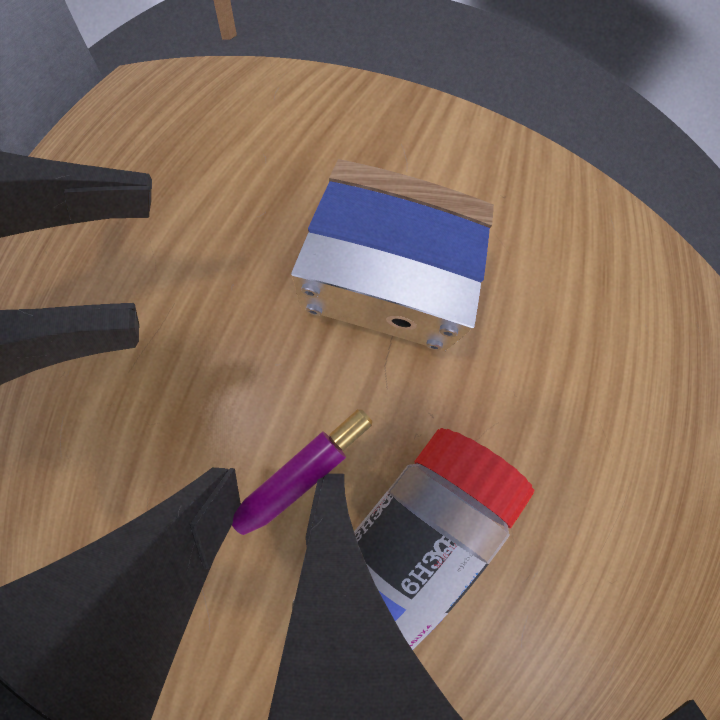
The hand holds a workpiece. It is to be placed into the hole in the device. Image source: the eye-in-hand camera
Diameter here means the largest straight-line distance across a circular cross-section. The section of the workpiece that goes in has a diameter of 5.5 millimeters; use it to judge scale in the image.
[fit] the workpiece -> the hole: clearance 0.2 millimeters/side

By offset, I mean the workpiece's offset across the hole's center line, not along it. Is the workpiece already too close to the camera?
Yes
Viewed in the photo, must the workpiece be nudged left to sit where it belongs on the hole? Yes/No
No
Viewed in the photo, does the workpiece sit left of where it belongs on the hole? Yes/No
Yes
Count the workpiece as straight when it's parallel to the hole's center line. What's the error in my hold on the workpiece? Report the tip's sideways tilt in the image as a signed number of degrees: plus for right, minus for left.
32°
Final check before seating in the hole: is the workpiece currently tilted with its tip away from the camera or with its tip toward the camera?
It is tilted with its tip 3° toward the camera.
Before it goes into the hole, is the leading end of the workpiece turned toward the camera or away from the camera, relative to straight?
toward
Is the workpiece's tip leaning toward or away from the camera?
It's leaning toward the camera.
